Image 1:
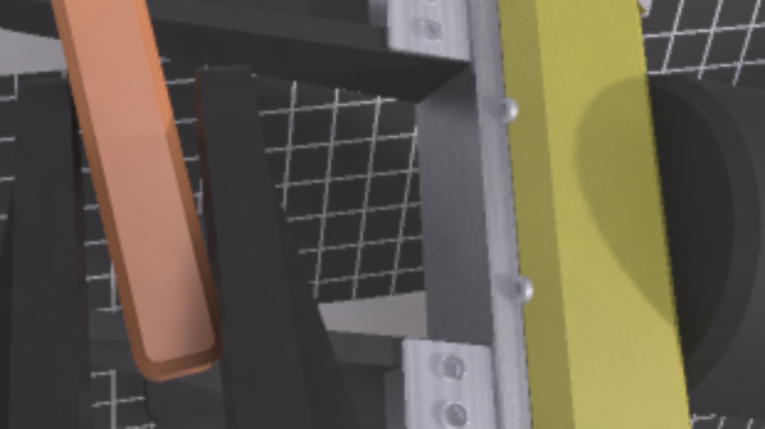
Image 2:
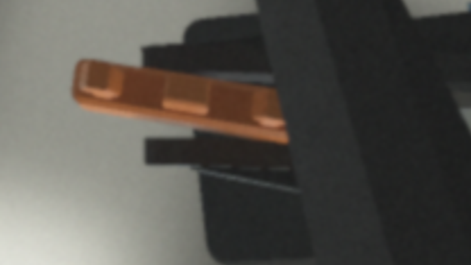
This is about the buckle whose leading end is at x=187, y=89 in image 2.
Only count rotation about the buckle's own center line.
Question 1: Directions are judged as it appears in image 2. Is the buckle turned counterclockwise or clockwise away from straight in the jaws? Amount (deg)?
9 degrees clockwise
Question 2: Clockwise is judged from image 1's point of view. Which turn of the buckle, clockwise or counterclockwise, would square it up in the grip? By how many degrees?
9 degrees clockwise
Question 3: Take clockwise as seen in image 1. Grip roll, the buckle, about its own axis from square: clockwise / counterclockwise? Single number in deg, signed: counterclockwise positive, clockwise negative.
9
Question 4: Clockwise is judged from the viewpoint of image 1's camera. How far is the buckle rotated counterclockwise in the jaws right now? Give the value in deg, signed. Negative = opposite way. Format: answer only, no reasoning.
9
